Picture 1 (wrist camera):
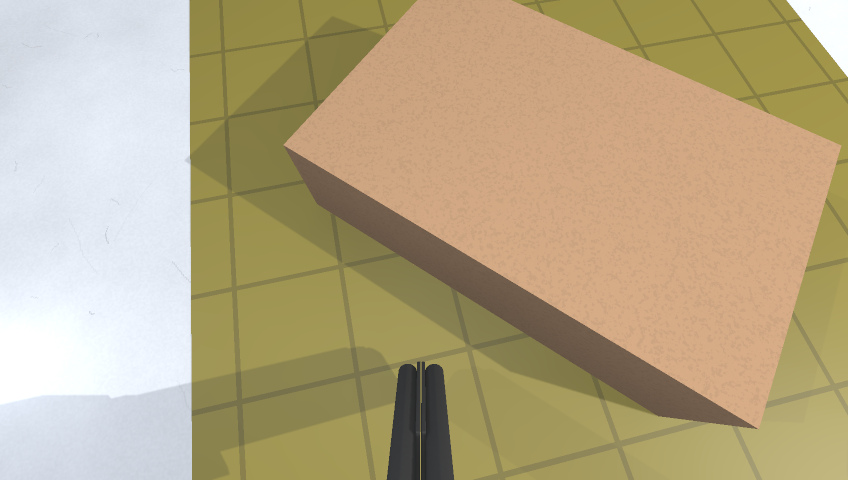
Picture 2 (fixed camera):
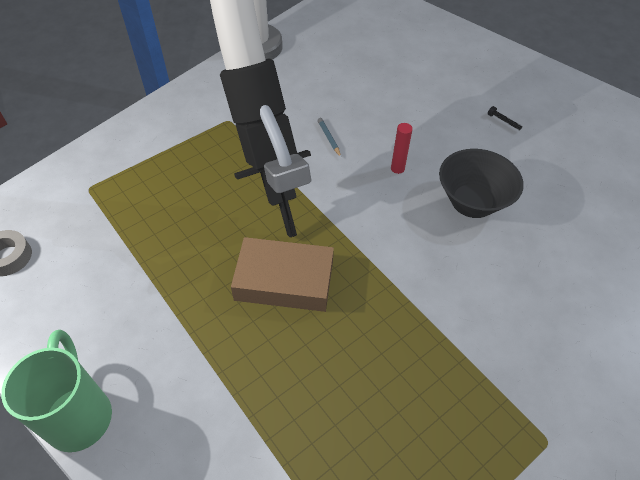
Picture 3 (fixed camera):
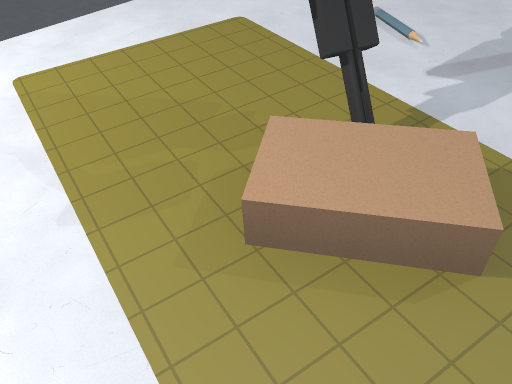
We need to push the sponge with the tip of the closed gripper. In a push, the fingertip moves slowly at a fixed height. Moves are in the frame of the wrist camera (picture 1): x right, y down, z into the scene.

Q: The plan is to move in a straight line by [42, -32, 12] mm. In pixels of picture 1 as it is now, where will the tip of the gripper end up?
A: [578, 250]

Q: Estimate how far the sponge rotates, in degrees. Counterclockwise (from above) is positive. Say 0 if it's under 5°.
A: 22
